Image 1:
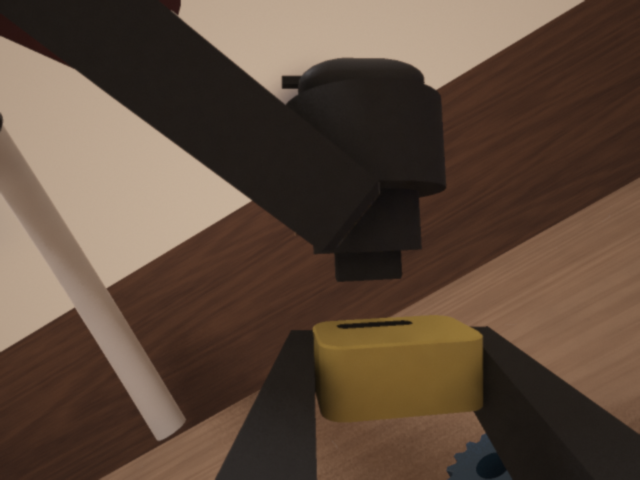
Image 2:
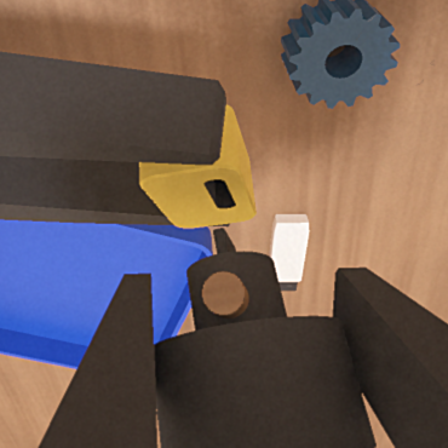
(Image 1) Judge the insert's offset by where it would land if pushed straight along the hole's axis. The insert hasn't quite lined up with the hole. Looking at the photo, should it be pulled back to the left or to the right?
It should be pulled back to the right.

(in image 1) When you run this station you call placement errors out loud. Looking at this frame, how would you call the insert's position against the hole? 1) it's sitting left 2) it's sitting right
1

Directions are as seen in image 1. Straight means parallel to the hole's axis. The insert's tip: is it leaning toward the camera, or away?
toward

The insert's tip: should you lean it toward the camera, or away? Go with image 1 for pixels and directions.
away
